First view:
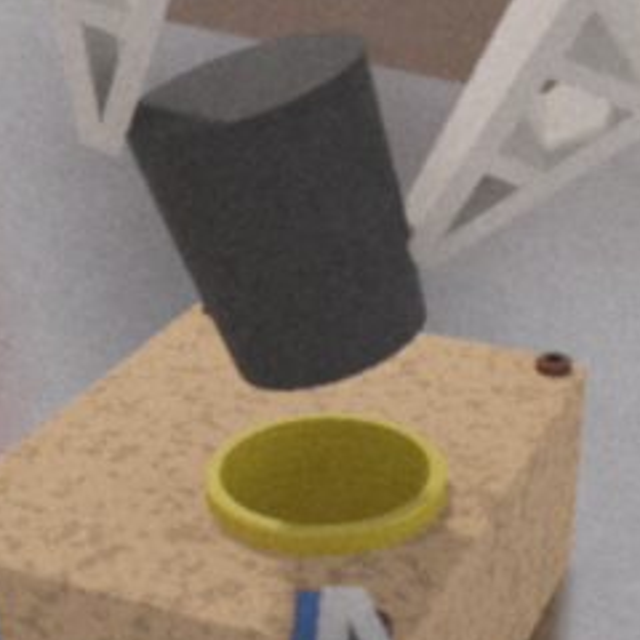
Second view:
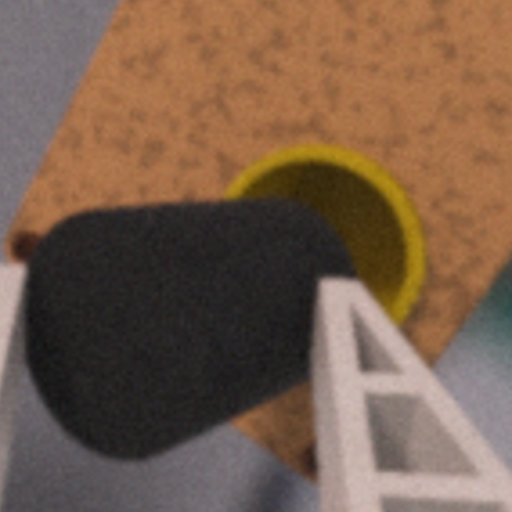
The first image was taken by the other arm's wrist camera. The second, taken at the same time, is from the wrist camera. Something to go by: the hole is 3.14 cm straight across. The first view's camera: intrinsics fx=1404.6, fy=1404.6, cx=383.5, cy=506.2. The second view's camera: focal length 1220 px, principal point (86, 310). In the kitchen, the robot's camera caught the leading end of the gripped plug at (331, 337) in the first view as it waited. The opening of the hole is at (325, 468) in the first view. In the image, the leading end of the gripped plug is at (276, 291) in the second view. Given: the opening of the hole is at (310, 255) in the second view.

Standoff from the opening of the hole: 22 mm

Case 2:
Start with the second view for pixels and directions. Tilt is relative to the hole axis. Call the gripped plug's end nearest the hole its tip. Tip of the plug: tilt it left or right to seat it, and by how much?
Left by 16°

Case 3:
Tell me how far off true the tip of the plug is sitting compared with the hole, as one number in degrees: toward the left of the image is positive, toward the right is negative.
-16°

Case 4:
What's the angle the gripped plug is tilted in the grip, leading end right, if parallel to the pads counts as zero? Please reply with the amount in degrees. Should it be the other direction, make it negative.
39
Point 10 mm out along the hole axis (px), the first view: (323, 408)
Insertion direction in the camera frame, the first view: [0.00, 0.85, 0.53]
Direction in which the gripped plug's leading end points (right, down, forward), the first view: [0.29, 0.80, 0.53]
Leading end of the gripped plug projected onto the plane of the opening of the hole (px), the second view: (318, 264)

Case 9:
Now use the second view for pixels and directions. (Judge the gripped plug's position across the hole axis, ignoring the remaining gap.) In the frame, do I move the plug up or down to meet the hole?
up

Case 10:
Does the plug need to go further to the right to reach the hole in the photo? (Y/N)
N
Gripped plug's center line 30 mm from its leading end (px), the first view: (259, 135)

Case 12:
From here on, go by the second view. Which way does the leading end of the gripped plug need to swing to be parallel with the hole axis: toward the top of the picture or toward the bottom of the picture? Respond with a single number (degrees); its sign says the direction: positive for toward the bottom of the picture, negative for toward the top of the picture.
-1
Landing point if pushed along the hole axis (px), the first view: (334, 472)
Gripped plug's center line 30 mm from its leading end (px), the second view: (144, 326)
